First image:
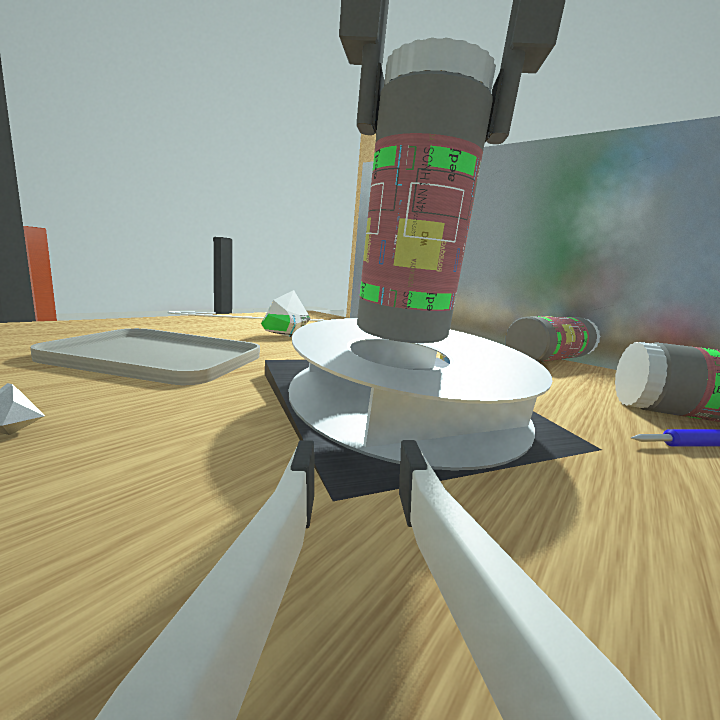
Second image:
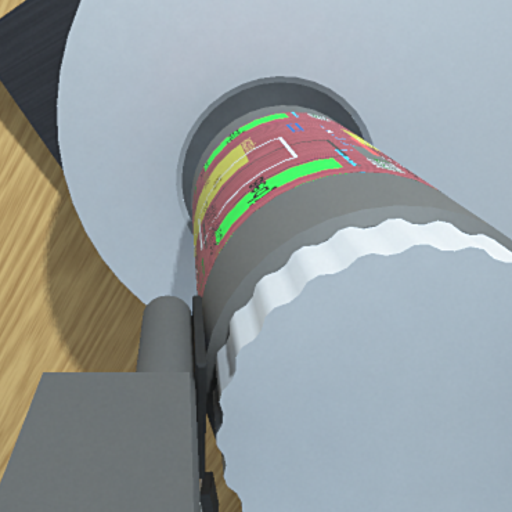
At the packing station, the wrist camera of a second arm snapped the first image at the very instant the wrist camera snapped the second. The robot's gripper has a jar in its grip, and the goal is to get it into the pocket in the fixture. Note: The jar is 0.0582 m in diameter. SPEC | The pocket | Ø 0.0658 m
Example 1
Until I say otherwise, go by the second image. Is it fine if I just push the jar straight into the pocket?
Yes. It's lined up and straight, so push it straight in.
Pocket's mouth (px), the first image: (399, 351)
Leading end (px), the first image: (401, 331)
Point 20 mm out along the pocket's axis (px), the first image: (404, 321)
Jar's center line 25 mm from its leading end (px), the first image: (407, 292)
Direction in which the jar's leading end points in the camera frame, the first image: [-0.10, 0.95, 0.31]
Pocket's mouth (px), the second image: (276, 180)
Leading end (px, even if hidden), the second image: (279, 195)
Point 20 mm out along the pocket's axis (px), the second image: (285, 194)
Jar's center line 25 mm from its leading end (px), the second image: (290, 215)
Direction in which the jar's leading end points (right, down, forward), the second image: [0.00, -0.37, 0.93]
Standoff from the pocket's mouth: 13.6 mm
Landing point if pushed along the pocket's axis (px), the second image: (273, 185)
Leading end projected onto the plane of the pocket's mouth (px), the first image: (398, 351)
